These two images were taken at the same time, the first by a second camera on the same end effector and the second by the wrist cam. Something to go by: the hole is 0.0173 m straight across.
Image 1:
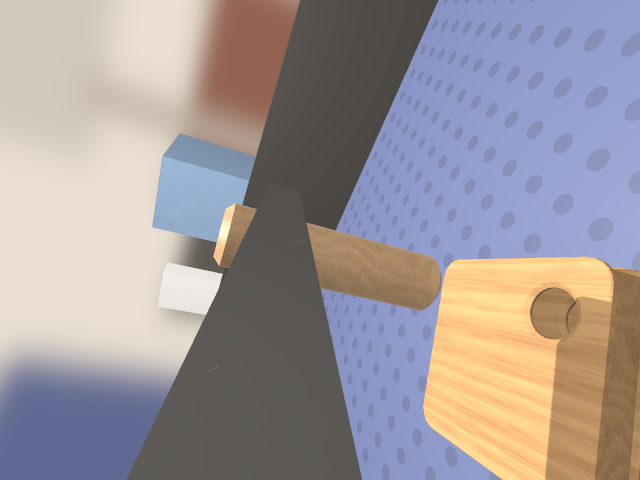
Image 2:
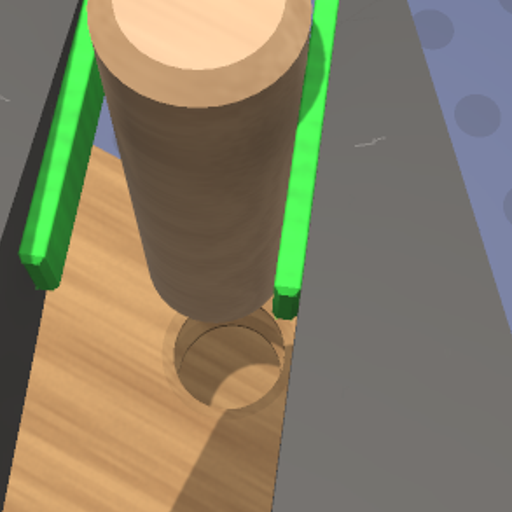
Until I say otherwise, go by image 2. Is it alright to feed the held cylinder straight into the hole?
Not yet. Shift the held cylinder 1 mm to the right. Then push it straight in.
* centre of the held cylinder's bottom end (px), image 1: (428, 284)
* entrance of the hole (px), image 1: (549, 312)
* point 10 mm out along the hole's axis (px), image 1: (526, 306)
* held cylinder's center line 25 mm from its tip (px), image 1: (352, 265)
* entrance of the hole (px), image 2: (229, 350)
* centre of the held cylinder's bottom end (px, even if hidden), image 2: (218, 259)
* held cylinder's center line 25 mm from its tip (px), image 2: (212, 182)
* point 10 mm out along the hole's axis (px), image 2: (229, 335)
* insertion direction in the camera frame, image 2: [-0.11, 0.45, 0.88]
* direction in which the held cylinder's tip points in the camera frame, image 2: [-0.10, 0.47, 0.88]
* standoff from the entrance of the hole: 47 mm
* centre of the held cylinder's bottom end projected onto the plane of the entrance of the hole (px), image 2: (223, 348)
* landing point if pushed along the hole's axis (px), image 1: (546, 312)
